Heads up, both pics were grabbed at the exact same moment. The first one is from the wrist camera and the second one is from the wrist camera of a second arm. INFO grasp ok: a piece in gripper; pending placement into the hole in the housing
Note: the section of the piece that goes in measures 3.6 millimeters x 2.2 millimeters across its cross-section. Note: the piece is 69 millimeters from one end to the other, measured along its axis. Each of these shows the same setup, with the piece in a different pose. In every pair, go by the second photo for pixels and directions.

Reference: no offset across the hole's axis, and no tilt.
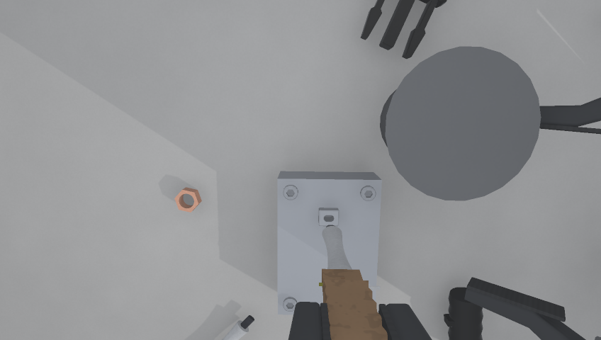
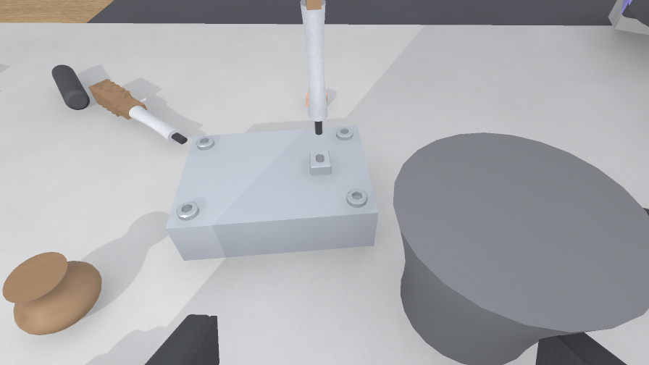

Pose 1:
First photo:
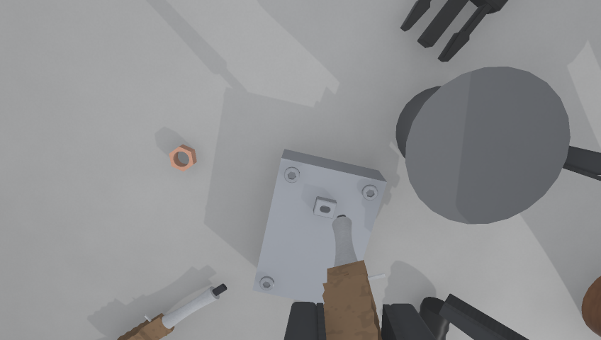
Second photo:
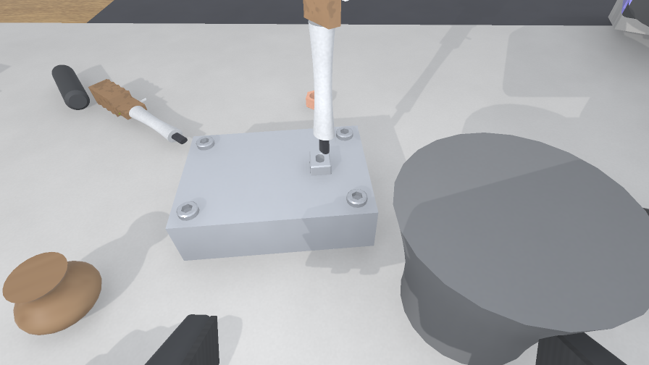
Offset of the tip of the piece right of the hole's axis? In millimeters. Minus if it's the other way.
1.4
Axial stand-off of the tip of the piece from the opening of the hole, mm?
7.5 mm

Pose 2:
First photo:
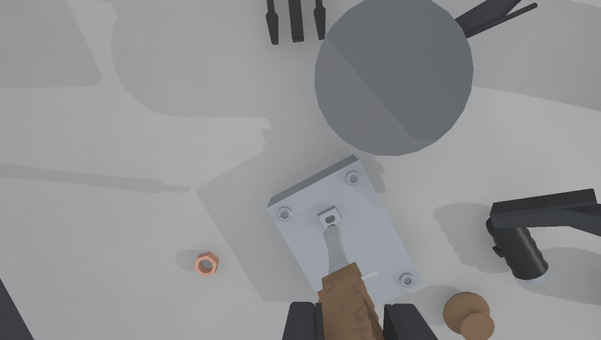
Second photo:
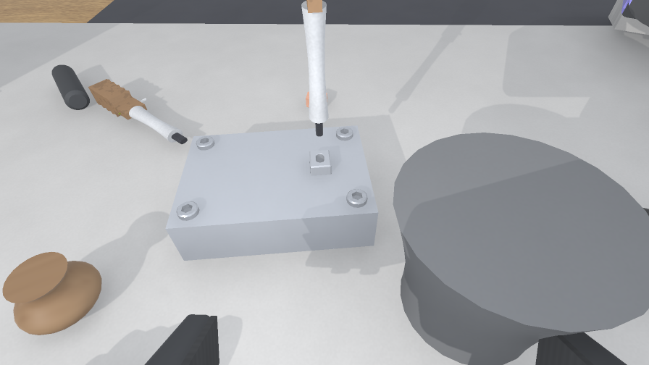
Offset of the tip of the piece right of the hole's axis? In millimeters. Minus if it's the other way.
0.2
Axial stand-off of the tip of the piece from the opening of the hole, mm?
10.0 mm

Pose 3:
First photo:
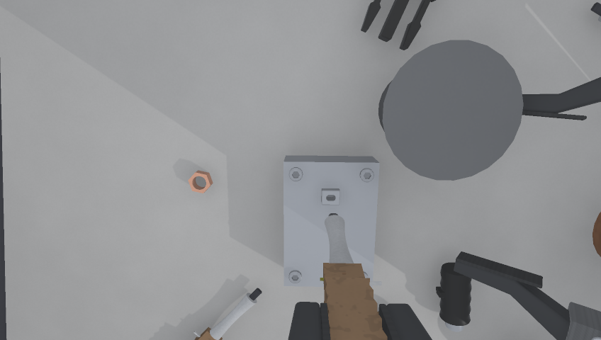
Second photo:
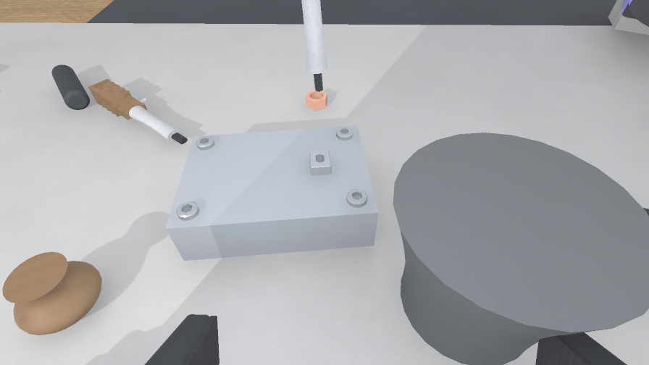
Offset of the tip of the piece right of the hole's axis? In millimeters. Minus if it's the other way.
0.6
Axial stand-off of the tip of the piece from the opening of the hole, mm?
24.7 mm

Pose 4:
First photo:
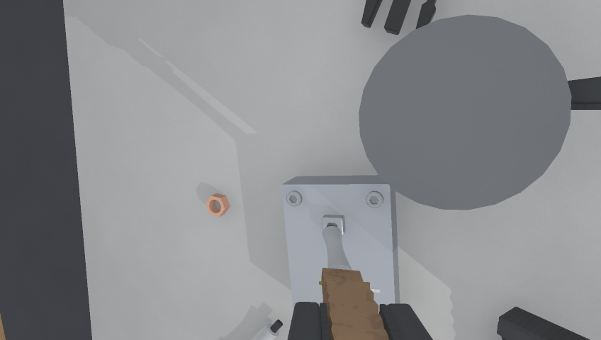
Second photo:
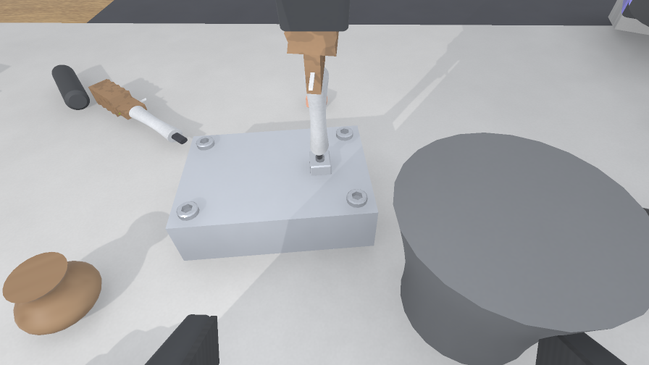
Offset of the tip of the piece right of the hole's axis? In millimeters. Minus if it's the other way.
0.0
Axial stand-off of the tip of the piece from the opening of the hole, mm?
1.2 mm
